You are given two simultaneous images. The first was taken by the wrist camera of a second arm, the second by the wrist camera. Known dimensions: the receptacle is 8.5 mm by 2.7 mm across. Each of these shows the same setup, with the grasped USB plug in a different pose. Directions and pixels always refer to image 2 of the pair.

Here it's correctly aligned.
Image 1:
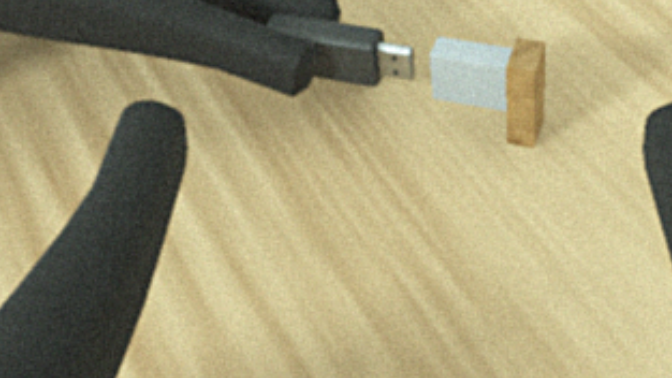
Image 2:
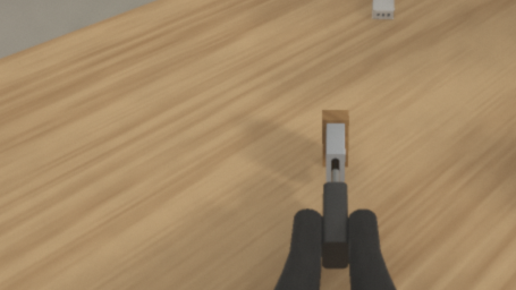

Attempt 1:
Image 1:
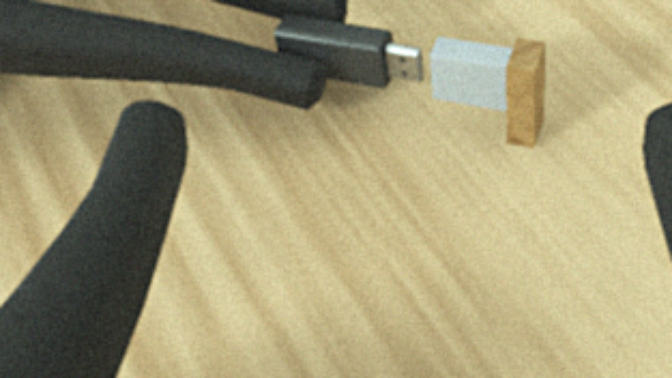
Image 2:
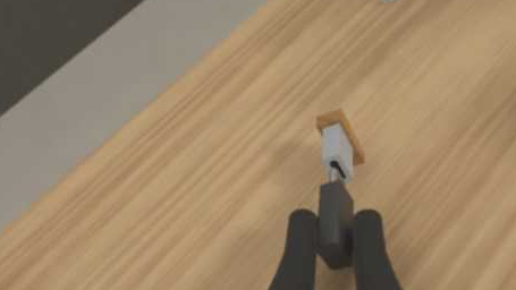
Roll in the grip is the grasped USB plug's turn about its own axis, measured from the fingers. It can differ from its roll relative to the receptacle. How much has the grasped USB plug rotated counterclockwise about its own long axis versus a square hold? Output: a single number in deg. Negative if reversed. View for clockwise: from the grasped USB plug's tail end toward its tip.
25
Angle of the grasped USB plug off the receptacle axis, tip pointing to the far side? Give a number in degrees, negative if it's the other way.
-3
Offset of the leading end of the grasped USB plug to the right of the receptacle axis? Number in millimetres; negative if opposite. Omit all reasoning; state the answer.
0.0
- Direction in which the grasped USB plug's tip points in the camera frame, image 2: [0.03, -0.72, 0.69]

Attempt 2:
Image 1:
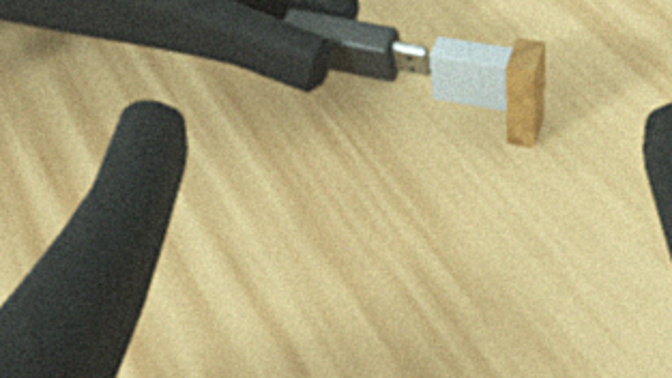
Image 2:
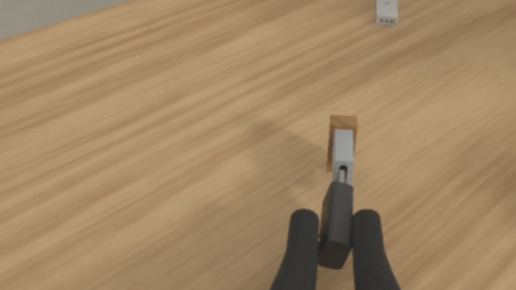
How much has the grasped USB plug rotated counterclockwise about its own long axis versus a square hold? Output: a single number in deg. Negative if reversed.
-17
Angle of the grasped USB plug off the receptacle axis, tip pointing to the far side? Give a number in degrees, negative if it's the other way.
0
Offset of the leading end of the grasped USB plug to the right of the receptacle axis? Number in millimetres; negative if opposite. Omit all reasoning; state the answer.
-1.3
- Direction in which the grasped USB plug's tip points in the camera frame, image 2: [0.04, -0.68, 0.73]
